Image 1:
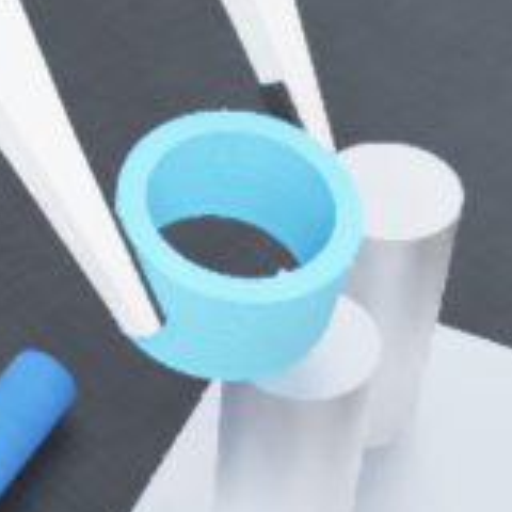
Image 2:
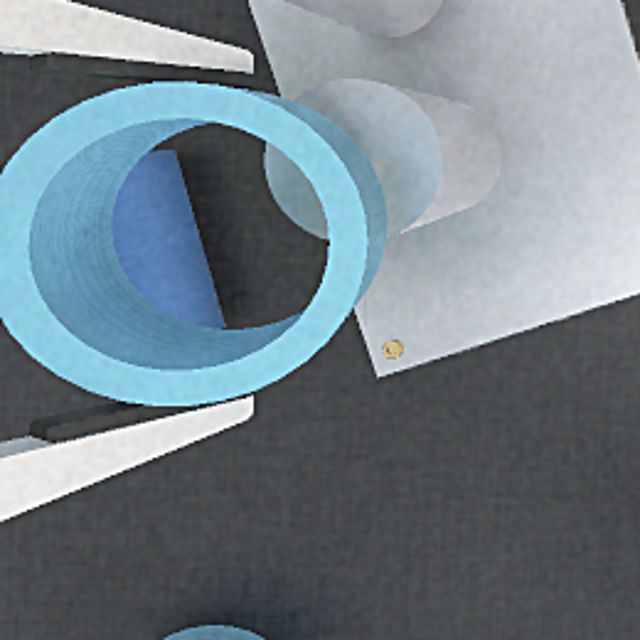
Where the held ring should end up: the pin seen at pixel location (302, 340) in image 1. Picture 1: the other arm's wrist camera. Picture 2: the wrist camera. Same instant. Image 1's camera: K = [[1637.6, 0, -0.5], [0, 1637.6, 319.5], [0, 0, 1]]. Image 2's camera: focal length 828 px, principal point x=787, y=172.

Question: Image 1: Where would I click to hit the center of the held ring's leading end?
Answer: x=218, y=284
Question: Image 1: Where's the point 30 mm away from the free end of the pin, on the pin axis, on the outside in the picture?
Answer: x=319, y=204
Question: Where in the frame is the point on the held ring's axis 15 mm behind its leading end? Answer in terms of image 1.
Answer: x=234, y=225
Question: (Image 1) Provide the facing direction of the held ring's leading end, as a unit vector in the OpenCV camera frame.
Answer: [-0.05, 0.58, 0.81]
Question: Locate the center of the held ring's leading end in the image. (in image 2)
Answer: x=239, y=225
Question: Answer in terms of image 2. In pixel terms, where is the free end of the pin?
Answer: x=355, y=161
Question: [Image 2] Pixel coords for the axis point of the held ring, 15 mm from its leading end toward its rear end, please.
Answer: x=202, y=239
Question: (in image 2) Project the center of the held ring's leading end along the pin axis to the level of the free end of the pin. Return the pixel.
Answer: x=275, y=218
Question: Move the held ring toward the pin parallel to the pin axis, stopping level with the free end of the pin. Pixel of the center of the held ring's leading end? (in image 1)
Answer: x=215, y=333
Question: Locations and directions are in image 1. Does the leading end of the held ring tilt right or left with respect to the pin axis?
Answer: Left
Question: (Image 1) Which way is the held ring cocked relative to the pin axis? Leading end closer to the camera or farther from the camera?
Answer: Farther
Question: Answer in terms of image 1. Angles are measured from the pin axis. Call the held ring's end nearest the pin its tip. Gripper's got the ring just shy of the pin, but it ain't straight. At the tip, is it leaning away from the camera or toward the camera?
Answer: Away
